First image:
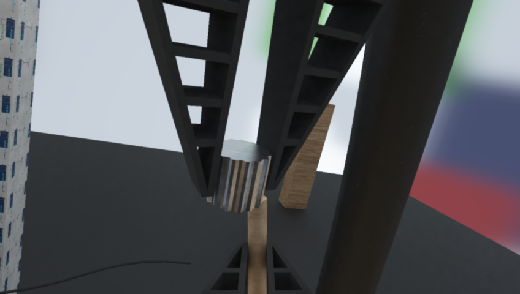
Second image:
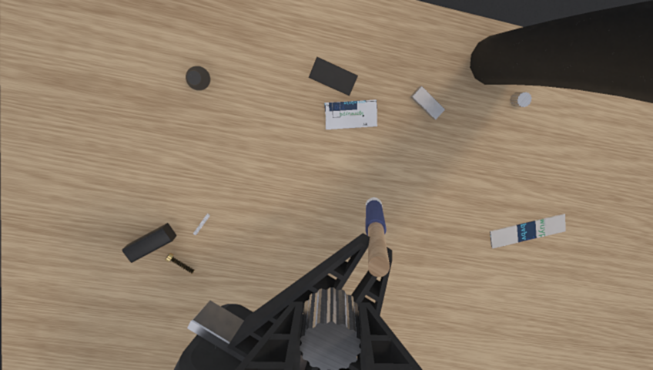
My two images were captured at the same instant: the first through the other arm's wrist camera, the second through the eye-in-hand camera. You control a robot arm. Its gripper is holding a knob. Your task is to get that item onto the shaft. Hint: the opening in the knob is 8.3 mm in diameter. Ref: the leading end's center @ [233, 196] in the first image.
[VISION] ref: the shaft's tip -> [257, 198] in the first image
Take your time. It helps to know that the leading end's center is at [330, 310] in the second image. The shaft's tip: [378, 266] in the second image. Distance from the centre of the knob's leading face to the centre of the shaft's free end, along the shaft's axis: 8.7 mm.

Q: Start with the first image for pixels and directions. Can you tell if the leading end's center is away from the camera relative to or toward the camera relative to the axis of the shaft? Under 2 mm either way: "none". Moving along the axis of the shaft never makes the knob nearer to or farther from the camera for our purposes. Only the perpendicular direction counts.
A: toward
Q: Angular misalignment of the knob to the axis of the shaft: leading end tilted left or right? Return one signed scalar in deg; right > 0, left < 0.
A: -10
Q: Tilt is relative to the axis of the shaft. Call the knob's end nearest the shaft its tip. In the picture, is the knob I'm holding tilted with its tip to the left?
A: Yes
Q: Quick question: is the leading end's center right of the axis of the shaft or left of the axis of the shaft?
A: left
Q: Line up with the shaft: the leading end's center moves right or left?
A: right
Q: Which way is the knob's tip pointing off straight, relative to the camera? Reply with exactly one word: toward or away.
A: away
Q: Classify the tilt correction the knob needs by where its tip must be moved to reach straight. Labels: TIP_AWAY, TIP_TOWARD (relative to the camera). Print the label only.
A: TIP_TOWARD
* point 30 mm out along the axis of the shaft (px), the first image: [257, 126]
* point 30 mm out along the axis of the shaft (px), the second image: [381, 303]
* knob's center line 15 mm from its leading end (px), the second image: [330, 341]
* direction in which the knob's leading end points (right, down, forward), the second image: [0.02, -0.33, 0.94]
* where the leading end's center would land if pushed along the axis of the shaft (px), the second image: [333, 300]
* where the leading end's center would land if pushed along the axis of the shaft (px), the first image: [234, 220]
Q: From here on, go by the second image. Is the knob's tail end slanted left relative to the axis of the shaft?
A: no
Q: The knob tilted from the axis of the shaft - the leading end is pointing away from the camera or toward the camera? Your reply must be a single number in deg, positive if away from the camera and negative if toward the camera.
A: -11
